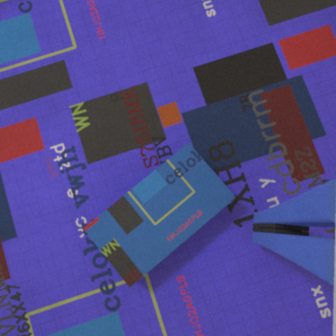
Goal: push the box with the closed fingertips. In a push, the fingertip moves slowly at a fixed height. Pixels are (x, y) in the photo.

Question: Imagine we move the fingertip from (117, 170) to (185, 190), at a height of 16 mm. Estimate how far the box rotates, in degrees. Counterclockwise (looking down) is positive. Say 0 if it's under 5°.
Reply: -37
